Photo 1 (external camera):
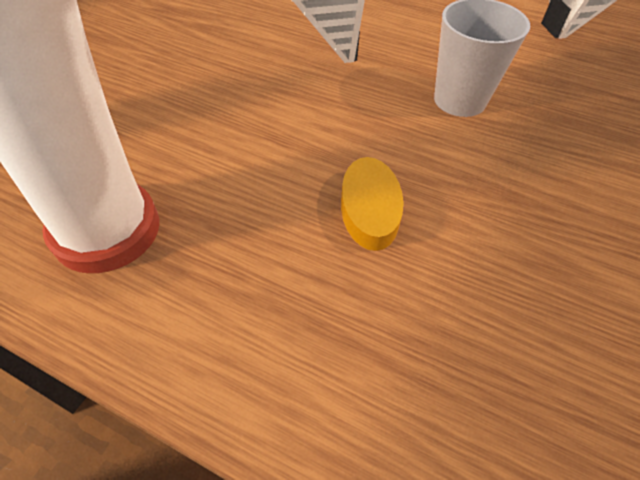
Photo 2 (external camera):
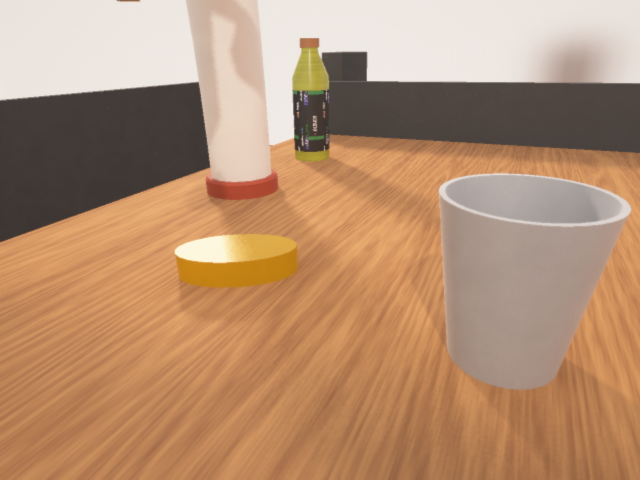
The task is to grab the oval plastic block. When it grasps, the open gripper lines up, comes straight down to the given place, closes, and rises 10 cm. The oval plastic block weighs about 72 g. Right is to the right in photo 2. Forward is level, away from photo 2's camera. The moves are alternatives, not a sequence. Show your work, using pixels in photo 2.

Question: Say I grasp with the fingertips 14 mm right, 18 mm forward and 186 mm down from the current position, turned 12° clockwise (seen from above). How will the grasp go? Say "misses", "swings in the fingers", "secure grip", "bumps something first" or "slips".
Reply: Open fingertips: [202, 239] and [172, 298]
Their height above the table: 7 mm
Way in: clear.
The fingers overlap it by 14 mm from their tips.
Width at the pads: 39 mm
Once gripped, the pads press on it about 25° from head-on.
Weight: about 72 g
Center of mass: [237, 259], 38 mm horizontally from the middle of where it's gripped
The pads can hold that.
Answer: secure grip

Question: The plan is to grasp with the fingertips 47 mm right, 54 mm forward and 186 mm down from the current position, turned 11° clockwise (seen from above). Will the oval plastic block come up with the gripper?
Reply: Open fingertips: [245, 223] and [231, 273]
Their height above the table: 7 mm
Way in: a finger hits the oval plastic block at [219, 258].
Answer: No

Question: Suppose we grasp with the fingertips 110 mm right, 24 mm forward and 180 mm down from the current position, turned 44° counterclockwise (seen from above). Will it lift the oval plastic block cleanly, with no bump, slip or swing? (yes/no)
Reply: Open fingertips: [261, 239] and [373, 267]
Their height above the table: 13 mm
Way in: a finger hits the oval plastic block at [254, 234].
Answer: no

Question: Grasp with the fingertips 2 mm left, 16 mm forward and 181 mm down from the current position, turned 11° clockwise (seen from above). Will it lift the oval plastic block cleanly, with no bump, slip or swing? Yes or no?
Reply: Open fingertips: [182, 235] and [147, 294]
Their height above the table: 12 mm
Way in: clear.
The fingers overlap it by 8 mm from their tips.
They only catch its edge, so the first finger pushes it aside.
Answer: No

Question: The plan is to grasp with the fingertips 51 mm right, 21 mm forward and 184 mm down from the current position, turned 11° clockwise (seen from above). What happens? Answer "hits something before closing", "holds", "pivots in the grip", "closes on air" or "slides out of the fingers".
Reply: Open fingertips: [244, 235] and [228, 293]
Their height above the table: 9 mm
Way in: clear.
The fingers overlap it by 12 mm from their tips.
Width at the pads: 52 mm
Once gripped, the pads press on it head-on.
Weight: about 72 g
Center of mass: [237, 259], 1 mm horizontally from the middle of where it's gripped
The pads can hold that.
Answer: holds
